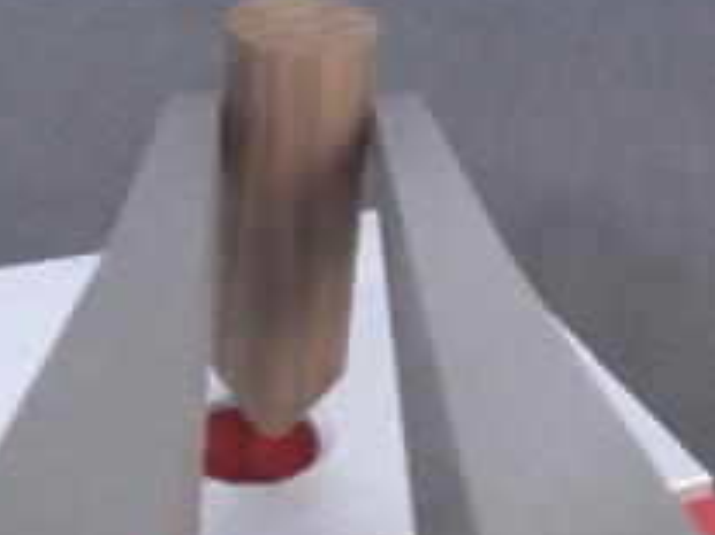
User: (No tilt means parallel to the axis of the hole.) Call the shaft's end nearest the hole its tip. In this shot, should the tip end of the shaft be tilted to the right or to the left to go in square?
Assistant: It should be tilted to the right.
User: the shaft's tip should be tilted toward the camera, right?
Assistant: yes
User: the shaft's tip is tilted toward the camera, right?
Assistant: no
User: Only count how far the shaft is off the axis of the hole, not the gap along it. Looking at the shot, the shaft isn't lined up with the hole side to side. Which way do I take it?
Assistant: Left
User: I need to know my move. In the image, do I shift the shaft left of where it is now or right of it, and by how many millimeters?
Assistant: Left of it, 3 mm
